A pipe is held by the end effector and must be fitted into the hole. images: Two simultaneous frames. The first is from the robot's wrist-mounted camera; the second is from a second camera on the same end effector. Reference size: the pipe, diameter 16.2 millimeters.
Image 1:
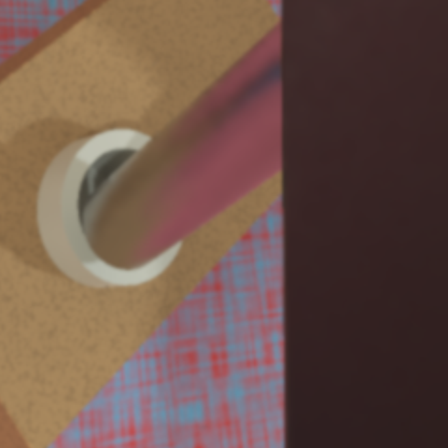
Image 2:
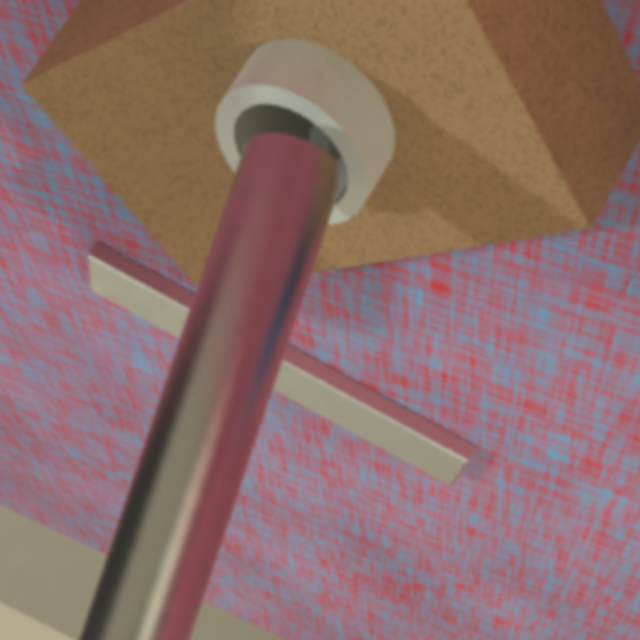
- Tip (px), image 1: (124, 223)
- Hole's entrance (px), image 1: (126, 205)
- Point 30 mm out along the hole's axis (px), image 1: (220, 188)
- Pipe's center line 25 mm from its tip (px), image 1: (178, 180)
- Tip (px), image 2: (293, 165)
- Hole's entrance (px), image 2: (290, 158)
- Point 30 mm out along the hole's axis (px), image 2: (197, 305)
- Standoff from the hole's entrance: 4 mm
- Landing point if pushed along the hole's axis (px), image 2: (304, 147)
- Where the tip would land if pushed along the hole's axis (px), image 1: (114, 225)
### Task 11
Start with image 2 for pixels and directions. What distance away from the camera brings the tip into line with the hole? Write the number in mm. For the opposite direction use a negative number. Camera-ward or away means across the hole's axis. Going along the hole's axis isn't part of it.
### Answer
4
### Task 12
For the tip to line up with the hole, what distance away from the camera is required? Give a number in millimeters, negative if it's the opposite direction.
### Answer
4
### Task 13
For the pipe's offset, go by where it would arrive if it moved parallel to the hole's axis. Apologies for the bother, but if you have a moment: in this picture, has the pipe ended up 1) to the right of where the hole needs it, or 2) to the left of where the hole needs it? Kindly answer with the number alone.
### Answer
1
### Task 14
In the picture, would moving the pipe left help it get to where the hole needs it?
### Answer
Yes
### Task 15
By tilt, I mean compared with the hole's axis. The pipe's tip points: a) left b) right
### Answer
a
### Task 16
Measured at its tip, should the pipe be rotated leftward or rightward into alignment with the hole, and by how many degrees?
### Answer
Rightward, 13°
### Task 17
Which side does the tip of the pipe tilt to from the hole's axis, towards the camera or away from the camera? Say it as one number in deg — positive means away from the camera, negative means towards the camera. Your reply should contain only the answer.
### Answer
-7
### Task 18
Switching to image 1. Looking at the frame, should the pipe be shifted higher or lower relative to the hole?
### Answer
Higher
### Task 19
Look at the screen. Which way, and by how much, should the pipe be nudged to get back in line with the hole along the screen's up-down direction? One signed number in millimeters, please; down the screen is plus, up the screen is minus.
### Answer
-3 mm
